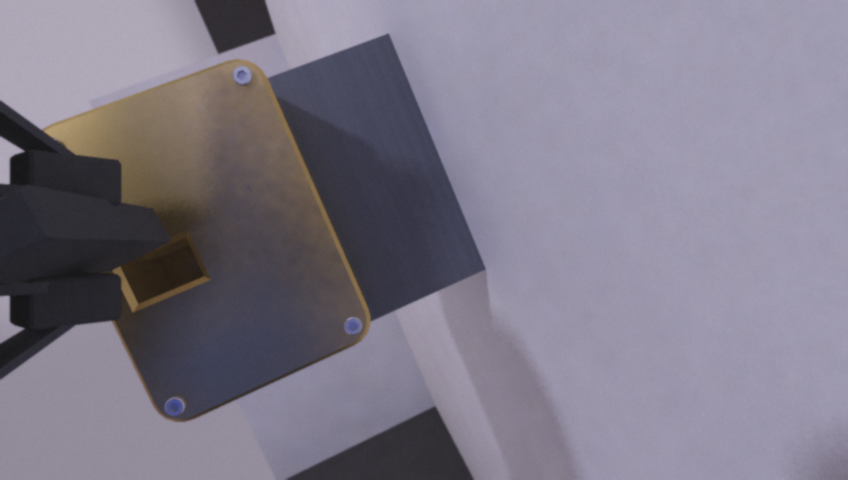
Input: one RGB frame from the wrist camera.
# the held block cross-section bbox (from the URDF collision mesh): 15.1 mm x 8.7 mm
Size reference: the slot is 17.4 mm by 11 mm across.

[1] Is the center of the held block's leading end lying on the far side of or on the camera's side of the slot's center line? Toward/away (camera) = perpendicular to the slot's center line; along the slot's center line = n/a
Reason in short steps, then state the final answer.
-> Tip at (133, 239), slot at (160, 271)
Gap along the axis ≈ 7.4 mm
Pushed straight in, it lands at (145, 238)
Its miss has a component of 8.8 px away from the camera
Scale that way ≈ 4.25 px/mm
Offset = 8.8 / 4.25 = 2.1 mm
Final answer: far side

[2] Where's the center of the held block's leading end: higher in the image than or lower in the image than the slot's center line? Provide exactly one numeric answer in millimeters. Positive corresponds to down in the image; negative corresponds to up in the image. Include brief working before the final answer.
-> Tip at (133, 239), slot at (160, 271)
Gap along the axis ≈ 7.4 mm
Pushed straight in, it lands at (145, 238)
Its miss has a component of 34.1 px up in the image
Scale that way ≈ 3.96 px/mm
Offset = 34.1 / 3.96 = 8.6 mm
Final answer: -8.6

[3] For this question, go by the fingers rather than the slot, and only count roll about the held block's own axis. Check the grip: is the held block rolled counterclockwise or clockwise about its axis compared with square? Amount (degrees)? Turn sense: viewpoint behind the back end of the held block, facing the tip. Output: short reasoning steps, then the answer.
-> Across its tip, its midline runs from (126, 226) to (141, 252)
Square in the fingers, that would run from (133, 224) to (133, 254)
So it's rolled about 28° counterclockwise
Final answer: counterclockwise, 28 deg

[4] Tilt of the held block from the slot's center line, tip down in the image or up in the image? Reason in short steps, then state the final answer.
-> Tip at (133, 239)
30 mm back along its center line: (63, 237)
If it were straight, that would be at (65, 243)
The difference has a component of 6.1 px up in the image
At about 5.63 px/mm, that's 6.1 / 5.63 = 1.1 mm
Its back end leans asin(1.1 / 30) = 2° that way, so its tip points down in the image
Final answer: down
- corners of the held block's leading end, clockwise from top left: (98, 239), (153, 213), (168, 239), (113, 266)
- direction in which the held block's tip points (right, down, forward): [-0.15, 0.01, 0.99]
